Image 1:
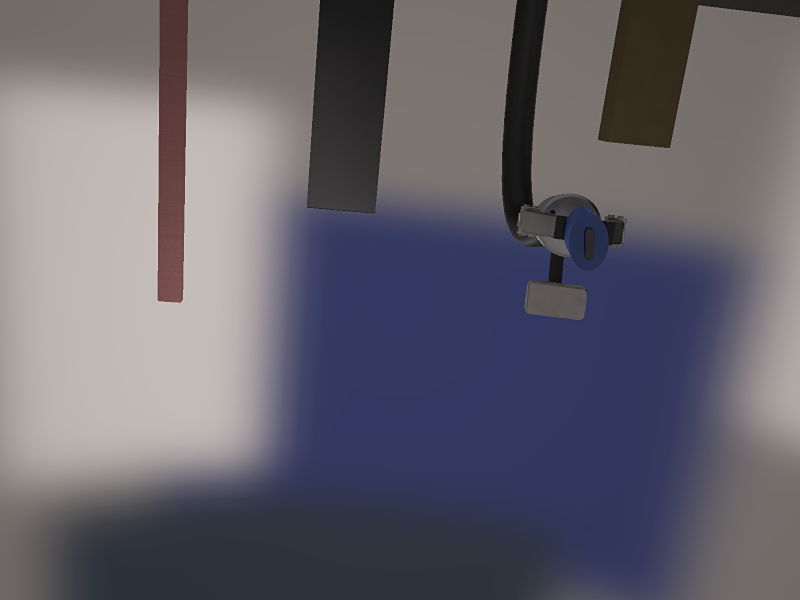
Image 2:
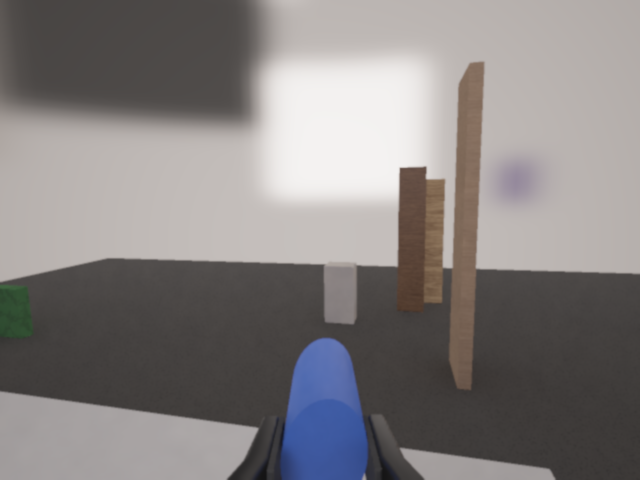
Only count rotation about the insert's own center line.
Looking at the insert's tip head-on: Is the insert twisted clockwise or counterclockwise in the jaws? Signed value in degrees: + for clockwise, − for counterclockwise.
-9
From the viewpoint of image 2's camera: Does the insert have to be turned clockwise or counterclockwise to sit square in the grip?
Counterclockwise
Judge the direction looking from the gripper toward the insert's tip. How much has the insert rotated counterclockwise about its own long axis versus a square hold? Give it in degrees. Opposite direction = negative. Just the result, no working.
-9
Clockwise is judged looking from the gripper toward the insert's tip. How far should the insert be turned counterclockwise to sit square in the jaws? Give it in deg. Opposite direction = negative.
+9
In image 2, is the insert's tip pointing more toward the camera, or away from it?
Away
